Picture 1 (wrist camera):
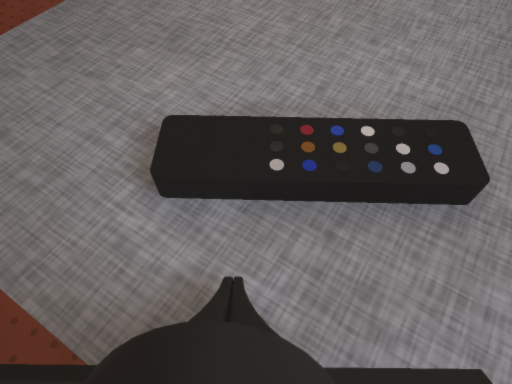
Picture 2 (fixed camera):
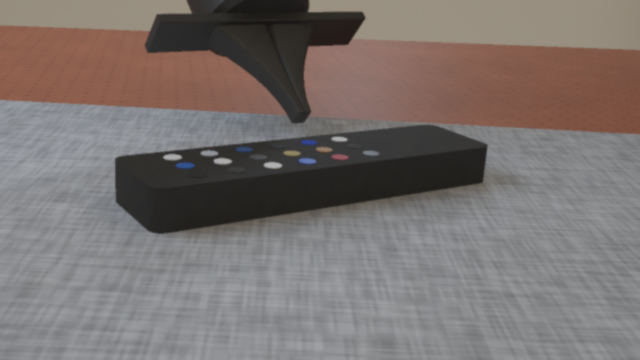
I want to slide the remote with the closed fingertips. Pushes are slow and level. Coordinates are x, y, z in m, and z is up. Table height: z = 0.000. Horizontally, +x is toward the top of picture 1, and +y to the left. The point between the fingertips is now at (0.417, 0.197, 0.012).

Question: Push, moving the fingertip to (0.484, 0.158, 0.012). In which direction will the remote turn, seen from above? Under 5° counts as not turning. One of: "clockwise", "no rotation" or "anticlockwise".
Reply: no rotation

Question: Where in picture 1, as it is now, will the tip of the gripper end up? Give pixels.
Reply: (313, 160)

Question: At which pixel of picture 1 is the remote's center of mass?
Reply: (313, 158)

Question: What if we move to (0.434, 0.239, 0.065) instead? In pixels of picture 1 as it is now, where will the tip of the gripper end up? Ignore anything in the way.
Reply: (92, 175)
